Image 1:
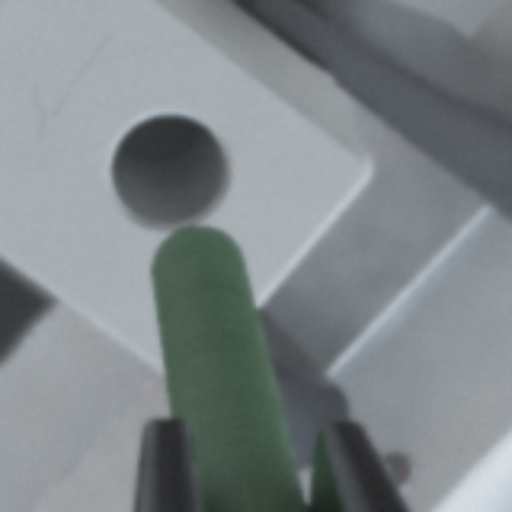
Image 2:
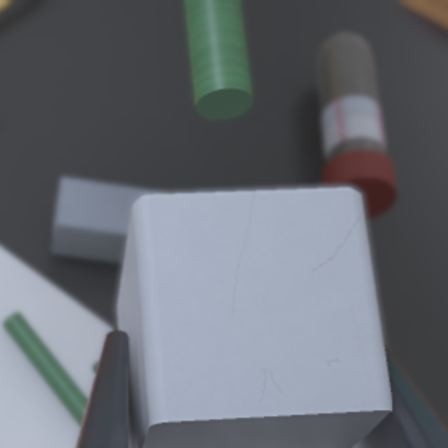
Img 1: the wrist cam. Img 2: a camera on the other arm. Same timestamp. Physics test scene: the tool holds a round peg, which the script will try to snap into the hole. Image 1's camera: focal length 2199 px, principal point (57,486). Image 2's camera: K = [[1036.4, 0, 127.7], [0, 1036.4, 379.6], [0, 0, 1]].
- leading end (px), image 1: (198,270)
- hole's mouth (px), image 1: (168,171)
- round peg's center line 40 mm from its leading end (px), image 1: (241,491)
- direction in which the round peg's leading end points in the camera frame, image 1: [-0.01, -0.43, 0.90]
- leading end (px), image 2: (224,104)
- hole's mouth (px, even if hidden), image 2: (243,239)
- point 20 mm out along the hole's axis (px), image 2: (228,100)
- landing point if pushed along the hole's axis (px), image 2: (238,231)
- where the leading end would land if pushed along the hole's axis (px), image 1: (182,197)
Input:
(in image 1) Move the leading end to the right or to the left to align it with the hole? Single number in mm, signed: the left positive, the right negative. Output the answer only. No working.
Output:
0.7
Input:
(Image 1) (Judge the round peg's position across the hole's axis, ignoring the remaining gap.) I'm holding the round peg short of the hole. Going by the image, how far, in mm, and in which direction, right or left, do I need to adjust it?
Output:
0.7 mm, left
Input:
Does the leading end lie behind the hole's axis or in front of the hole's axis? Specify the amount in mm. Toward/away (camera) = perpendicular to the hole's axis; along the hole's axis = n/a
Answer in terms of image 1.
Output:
behind, 2.5 mm
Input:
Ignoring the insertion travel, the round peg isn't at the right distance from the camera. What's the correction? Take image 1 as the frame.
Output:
Bring it closer to the camera.
